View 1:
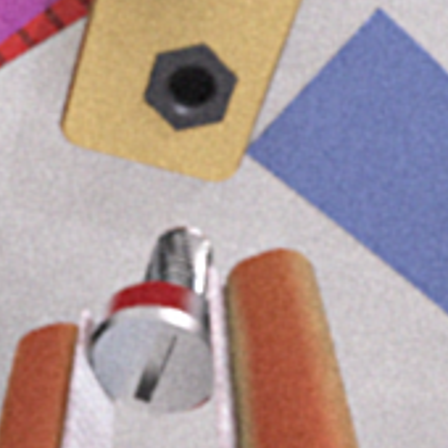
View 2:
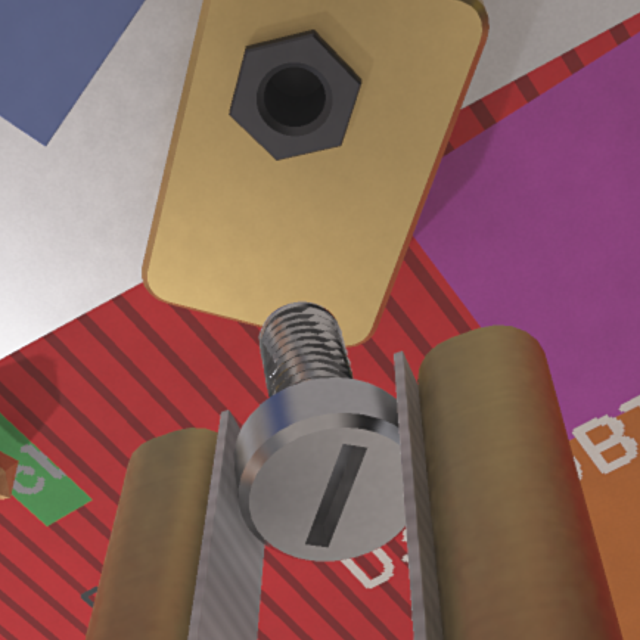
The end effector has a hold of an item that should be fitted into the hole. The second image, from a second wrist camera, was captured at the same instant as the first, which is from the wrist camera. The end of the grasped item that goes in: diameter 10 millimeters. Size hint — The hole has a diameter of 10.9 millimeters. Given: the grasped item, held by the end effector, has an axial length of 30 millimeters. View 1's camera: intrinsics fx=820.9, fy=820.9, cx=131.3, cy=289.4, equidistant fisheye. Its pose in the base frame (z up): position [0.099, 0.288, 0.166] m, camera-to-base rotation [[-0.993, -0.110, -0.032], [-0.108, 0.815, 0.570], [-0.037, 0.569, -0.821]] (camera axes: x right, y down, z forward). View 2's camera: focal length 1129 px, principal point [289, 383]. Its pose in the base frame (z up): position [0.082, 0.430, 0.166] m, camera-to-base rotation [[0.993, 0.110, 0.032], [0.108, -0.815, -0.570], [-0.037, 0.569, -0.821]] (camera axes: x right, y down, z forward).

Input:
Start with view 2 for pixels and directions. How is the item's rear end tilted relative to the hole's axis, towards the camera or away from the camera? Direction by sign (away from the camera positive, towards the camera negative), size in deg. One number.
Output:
-1
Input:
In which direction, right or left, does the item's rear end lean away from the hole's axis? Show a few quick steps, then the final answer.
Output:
Tip at [299, 335]
30 mm back along its center line: [335, 497]
If it were straight, that would be at [290, 498]
The difference has a component of 44.5 px right
At about 10.2 px/mm, that's 44.5 / 10.2 = 4.4 mm
Its rear end leans asin(4.4 / 30) = 8° that way, so its tip points left
So: right
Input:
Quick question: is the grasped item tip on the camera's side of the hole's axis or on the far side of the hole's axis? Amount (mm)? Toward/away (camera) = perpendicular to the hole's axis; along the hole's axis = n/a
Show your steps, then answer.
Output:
View 2: tip at [299, 335], hole at [294, 100]
View 1: tip at [183, 251], hole at [190, 90]
Let g be the gap along the axis, d the offset away from view 2's camera, and s the offset to the right in view 2
s ≈ 3.2 mm
In view 2 it looks 27.1 mm out along the axis: 0.35 g + 0.94 d - 0.02 s = 27.1
In view 1 it looks 26.1 mm out along the axis: 0.36 g - 0.92 d - 0.16 s = 26.1
Solving: g = 75.7 mm, d = 0.7 mm
So: 0.7 mm to the far side
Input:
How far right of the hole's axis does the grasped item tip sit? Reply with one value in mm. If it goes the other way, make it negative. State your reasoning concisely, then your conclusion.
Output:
Tip at [299, 335], hole at [294, 100]
Gap along the axis ≈ 75.9 mm
Pushed straight in, it lands at [312, 103]
Its miss has a component of 18.1 px right
Scale that way ≈ 5.72 px/mm
Offset = 18.1 / 5.72 = 3.2 mm
So: 3.2
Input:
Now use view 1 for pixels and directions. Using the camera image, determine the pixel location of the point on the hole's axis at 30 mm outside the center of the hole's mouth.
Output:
[194, 139]
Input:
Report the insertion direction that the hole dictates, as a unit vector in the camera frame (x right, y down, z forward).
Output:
[0.04, -0.57, 0.82]
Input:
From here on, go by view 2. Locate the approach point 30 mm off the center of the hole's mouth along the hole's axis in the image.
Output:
[287, 171]
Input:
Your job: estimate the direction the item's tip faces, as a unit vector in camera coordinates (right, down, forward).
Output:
[-0.11, -0.56, 0.82]
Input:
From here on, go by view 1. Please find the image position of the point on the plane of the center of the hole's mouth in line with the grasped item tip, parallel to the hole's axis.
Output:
[177, 87]
